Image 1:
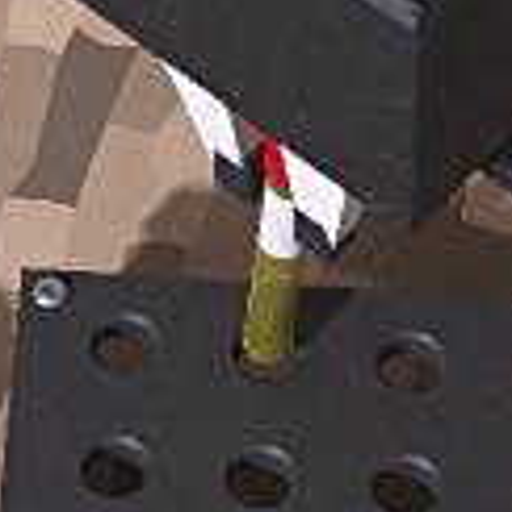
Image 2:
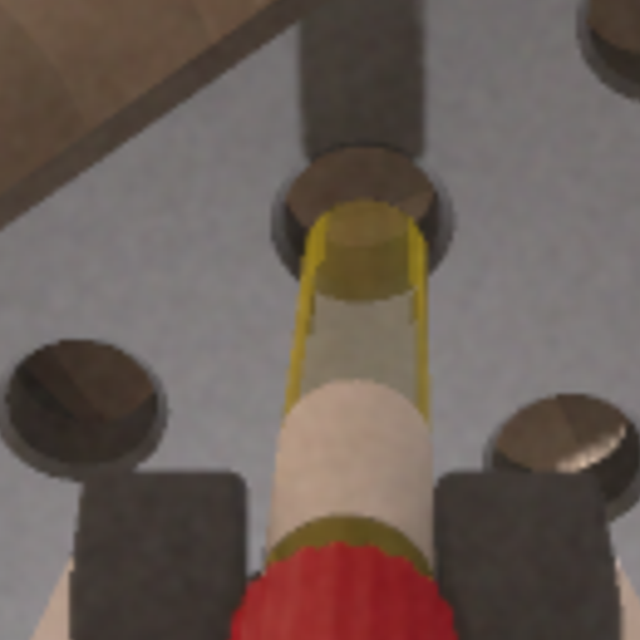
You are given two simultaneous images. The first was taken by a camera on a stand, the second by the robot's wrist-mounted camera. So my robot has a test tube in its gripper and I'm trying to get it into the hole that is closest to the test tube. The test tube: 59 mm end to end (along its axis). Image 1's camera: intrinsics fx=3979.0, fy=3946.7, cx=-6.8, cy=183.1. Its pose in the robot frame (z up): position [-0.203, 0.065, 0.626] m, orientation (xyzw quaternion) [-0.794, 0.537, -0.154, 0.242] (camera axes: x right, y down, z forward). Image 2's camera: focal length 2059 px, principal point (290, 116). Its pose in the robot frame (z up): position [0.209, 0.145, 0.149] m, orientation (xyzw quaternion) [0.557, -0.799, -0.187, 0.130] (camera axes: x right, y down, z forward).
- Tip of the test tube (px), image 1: (266, 348)
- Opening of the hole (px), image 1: (267, 352)
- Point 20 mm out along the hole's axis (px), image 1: (272, 293)
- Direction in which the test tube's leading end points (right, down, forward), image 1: [-0.05, 0.67, 0.74]
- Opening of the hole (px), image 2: (362, 223)
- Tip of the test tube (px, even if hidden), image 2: (365, 251)
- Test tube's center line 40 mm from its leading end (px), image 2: (349, 553)
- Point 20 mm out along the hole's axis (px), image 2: (372, 388)
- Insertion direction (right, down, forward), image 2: [0.00, -0.44, 0.90]
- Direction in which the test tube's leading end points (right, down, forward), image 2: [0.05, -0.30, 0.95]
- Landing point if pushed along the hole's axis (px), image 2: (364, 232)
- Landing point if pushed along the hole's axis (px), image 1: (265, 355)

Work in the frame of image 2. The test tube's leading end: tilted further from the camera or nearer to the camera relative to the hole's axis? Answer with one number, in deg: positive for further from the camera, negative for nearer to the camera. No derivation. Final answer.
8.8

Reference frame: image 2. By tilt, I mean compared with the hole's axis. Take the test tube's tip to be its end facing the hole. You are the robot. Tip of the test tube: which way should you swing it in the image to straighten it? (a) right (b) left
b

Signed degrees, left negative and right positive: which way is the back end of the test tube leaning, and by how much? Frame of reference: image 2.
-2.5°
